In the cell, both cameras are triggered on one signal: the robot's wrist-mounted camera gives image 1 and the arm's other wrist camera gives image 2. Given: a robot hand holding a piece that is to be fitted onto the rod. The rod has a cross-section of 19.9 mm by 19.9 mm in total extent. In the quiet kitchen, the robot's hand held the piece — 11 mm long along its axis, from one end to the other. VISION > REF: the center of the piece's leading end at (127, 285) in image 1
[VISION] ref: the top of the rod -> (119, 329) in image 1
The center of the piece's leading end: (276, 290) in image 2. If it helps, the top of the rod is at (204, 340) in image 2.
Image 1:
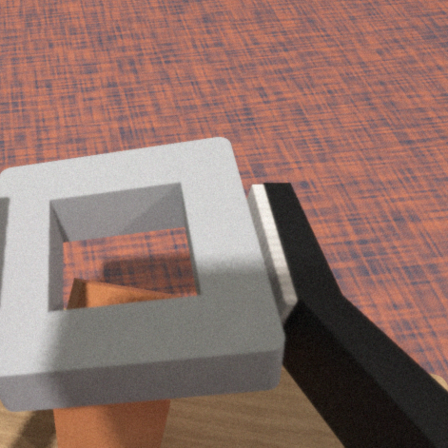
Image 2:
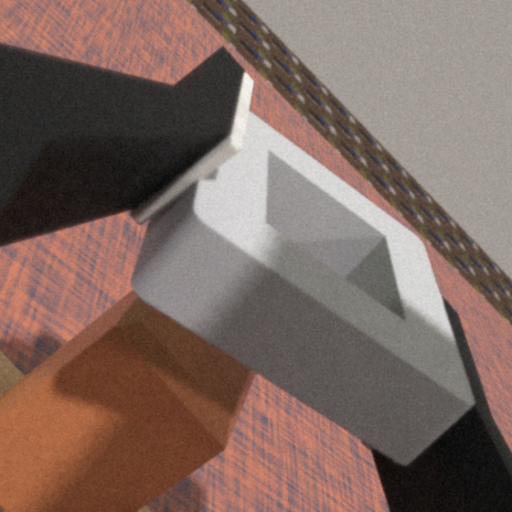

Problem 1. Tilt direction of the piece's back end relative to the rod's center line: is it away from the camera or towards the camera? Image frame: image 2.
Towards

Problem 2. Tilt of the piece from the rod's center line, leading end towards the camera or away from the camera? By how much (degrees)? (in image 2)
2 degrees away
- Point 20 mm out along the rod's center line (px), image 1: (123, 261)
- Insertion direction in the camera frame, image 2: [-0.75, 0.60, 0.28]
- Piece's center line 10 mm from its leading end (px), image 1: (119, 247)
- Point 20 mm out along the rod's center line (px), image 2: (321, 251)

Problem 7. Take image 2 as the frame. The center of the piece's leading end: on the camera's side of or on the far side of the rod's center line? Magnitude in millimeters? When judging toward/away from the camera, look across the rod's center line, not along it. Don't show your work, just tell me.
1.5 mm to the far side

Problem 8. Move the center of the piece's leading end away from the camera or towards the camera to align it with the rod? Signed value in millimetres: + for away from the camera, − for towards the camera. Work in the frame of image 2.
-1.5

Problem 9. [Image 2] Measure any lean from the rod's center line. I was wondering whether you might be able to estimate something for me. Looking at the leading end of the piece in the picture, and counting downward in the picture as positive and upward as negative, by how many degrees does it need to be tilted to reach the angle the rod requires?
-9°
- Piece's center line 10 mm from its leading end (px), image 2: (327, 235)
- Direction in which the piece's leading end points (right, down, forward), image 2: [-0.64, 0.71, 0.29]

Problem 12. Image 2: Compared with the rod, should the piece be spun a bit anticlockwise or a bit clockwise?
clockwise
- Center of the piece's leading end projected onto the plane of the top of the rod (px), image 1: (124, 322)
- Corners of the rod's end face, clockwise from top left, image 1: (82, 282), (171, 297), (160, 382), (63, 363)
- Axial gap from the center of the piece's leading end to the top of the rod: 11.6 mm
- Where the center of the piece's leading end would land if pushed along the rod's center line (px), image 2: (210, 340)

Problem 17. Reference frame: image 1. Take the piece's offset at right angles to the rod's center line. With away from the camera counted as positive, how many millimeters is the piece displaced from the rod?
1.3 mm

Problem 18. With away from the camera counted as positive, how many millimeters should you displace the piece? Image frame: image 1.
-1.3 mm
